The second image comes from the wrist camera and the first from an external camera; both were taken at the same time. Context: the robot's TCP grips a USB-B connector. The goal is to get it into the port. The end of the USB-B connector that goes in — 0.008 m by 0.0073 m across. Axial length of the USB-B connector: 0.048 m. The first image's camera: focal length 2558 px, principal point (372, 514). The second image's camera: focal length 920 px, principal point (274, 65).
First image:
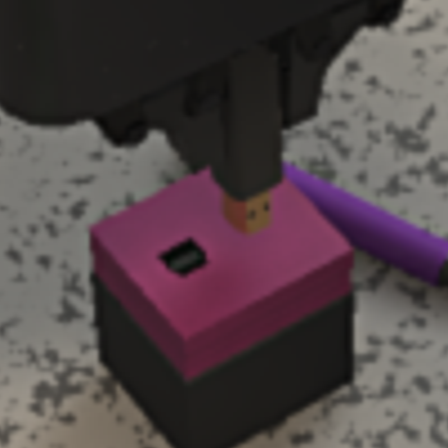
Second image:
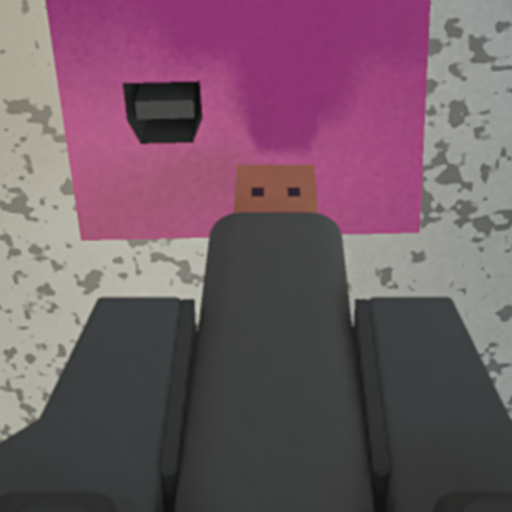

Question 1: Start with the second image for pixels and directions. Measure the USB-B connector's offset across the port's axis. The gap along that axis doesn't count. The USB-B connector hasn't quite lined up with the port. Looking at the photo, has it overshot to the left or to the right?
It has overshot to the right.

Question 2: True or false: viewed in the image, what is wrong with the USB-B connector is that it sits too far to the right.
True

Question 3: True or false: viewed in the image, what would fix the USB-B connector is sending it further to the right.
False

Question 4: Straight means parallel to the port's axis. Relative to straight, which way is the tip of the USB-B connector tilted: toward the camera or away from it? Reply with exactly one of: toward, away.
away

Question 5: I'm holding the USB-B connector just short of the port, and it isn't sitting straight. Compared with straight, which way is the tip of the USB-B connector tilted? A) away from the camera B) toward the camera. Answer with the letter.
A

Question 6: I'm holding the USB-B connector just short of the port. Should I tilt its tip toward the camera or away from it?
Toward the camera.

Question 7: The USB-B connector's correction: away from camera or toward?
Toward the camera.
